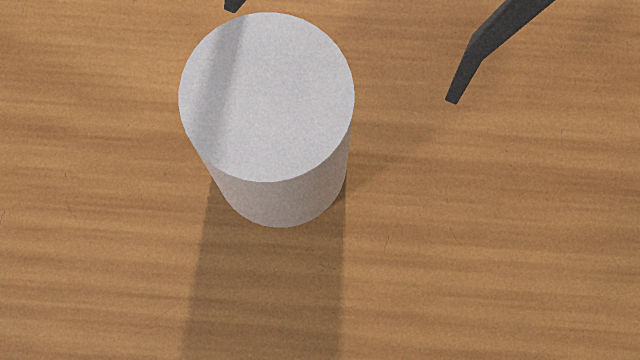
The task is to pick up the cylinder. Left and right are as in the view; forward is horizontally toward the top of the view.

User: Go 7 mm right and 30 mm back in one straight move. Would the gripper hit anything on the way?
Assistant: Yes
